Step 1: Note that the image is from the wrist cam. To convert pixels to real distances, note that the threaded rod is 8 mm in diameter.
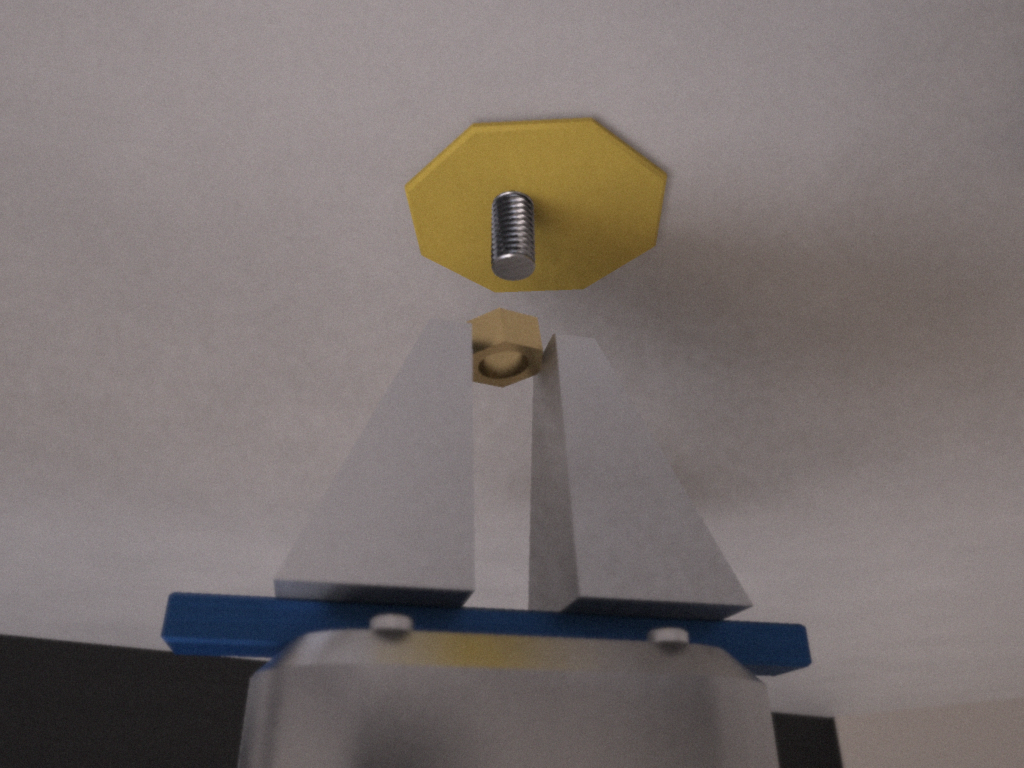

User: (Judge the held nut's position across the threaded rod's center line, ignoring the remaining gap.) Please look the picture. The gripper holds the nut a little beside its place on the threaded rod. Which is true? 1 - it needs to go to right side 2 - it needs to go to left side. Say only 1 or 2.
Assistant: 1
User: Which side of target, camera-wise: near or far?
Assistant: Far.
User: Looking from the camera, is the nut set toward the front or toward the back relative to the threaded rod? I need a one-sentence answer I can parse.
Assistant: It is set toward the back.
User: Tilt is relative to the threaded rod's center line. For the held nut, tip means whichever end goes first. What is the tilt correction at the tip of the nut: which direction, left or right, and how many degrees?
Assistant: Right, 7°
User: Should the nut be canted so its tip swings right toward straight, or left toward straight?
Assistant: Right
